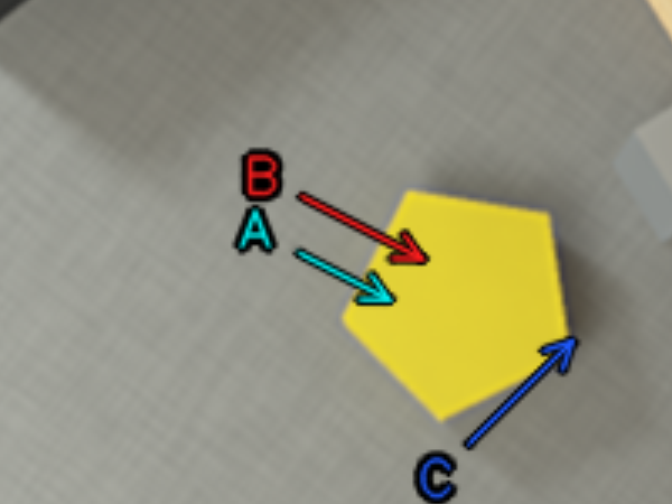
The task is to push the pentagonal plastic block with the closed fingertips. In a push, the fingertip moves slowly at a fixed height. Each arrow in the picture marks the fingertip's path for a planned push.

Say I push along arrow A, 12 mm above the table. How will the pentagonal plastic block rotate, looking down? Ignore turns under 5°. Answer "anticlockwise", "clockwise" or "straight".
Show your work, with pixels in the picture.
The push goes from (298, 253) to (389, 299).
In the picture, it goes mostly right.
The center of mass is at (460, 304).
The push's line passes below the center of mass.
Pushing right, below the center of mass, turns it counterclockwise.
Answer: anticlockwise
